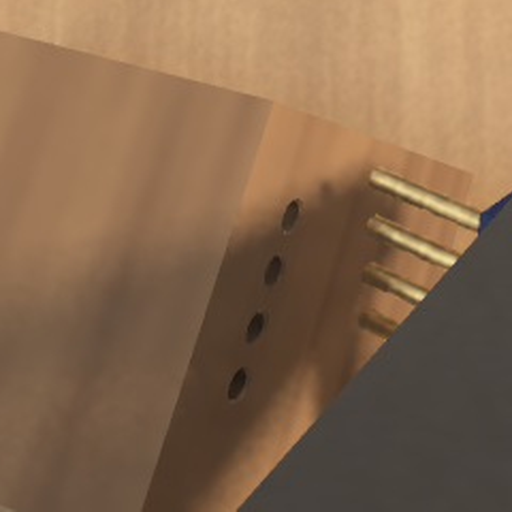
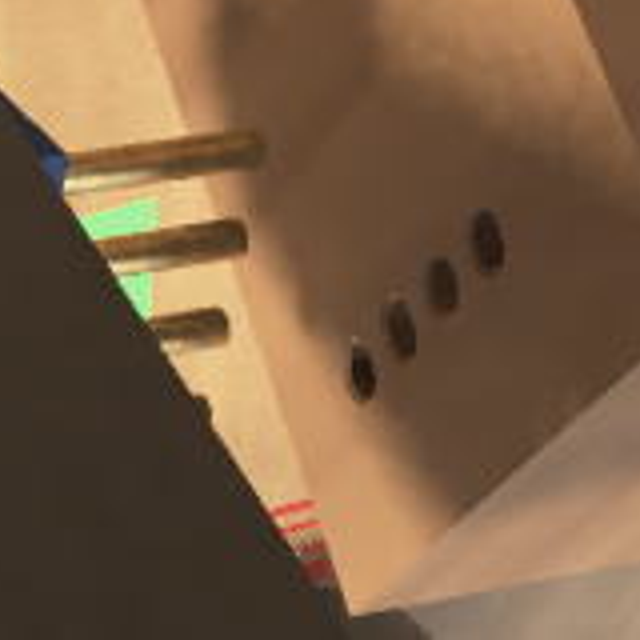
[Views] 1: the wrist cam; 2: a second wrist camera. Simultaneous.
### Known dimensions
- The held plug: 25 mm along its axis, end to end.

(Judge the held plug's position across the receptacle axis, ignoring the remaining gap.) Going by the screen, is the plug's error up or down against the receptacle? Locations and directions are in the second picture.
The error is up on the screen.
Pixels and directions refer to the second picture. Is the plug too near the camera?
No
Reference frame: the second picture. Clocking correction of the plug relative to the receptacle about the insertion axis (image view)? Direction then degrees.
CW 33 deg
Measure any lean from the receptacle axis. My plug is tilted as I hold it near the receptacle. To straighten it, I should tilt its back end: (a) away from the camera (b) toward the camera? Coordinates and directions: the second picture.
a
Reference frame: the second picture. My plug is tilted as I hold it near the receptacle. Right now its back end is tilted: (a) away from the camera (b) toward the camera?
b
